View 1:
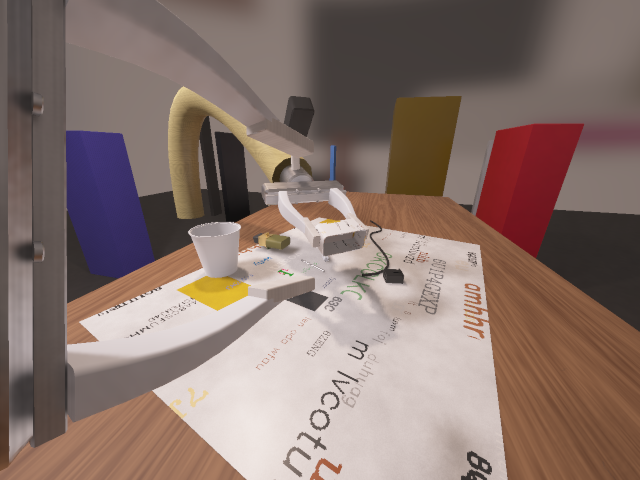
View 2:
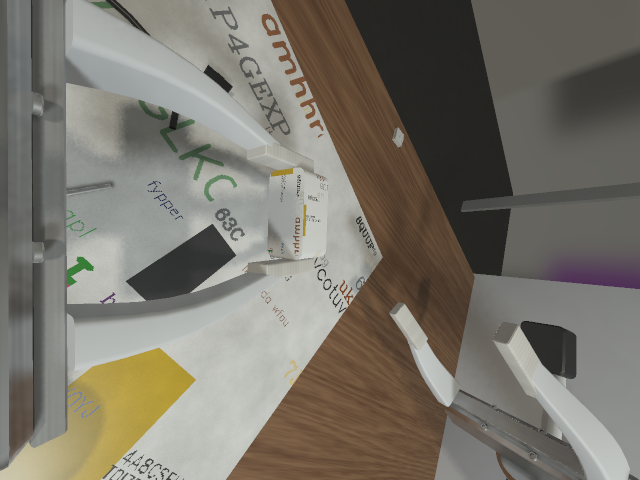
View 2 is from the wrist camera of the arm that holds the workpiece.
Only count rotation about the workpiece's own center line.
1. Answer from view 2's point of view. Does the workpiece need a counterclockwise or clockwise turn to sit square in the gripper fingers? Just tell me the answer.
counterclockwise
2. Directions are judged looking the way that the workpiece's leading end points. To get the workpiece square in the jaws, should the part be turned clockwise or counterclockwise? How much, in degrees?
2.9 degrees counterclockwise
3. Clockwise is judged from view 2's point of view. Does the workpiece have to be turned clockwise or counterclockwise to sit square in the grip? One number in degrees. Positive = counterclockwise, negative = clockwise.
2.9
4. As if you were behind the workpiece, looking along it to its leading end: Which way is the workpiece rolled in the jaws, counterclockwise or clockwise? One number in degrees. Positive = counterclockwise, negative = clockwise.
-2.9
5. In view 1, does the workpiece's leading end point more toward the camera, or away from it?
toward
